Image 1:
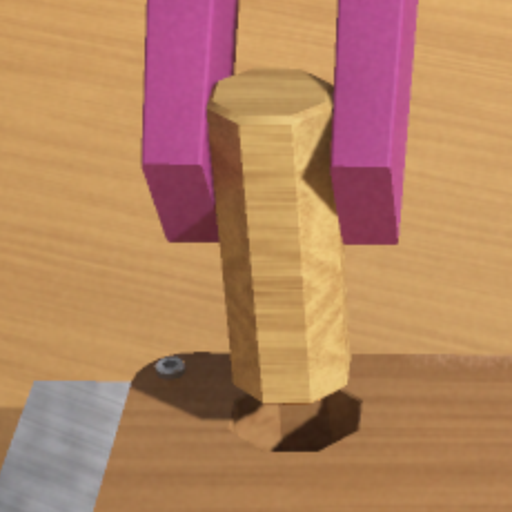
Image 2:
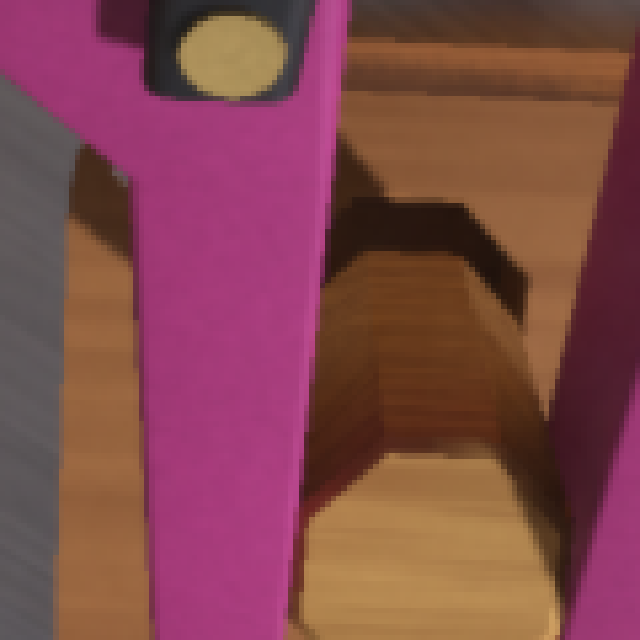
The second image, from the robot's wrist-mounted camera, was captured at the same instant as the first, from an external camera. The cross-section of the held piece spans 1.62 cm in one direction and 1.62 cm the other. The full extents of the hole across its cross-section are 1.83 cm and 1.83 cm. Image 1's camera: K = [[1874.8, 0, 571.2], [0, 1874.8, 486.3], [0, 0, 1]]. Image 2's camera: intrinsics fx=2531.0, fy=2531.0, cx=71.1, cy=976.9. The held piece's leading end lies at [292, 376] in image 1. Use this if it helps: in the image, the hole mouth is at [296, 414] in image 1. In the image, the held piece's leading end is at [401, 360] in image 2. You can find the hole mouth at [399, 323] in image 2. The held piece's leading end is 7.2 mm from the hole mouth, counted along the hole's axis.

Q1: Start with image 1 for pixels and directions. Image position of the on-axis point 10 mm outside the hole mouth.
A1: [292, 357]
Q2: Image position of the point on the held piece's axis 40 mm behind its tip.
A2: [273, 121]
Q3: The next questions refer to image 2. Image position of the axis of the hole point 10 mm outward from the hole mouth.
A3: [404, 361]
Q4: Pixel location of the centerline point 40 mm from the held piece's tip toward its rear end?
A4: [425, 551]
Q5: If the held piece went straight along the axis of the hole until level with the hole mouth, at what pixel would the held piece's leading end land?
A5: [398, 333]
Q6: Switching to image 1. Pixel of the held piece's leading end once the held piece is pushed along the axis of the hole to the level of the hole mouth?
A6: [295, 417]
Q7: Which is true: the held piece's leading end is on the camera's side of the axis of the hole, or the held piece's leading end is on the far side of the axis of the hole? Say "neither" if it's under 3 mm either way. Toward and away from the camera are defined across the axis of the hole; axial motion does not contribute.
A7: neither
